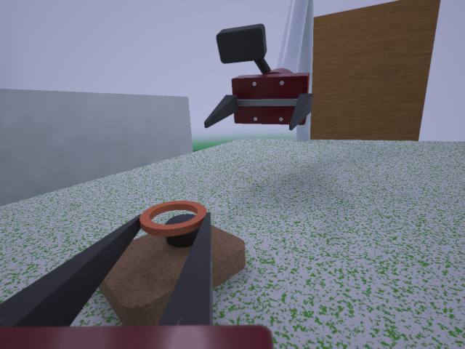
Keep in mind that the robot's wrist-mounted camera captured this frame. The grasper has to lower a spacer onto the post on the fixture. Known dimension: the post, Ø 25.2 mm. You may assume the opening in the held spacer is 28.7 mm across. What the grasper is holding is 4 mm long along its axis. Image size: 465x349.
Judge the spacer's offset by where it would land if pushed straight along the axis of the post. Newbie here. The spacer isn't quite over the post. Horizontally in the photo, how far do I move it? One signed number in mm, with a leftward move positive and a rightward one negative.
-5.1 mm
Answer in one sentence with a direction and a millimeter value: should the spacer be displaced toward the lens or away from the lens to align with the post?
It should be displaced 12.2 mm away from the lens.
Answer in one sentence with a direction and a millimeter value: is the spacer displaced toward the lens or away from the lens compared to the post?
It is displaced 12.2 mm toward the lens.
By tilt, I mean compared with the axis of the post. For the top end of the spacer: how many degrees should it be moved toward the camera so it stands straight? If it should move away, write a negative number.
-2.3°
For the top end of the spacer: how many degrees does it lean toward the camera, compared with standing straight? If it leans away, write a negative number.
+2.3°
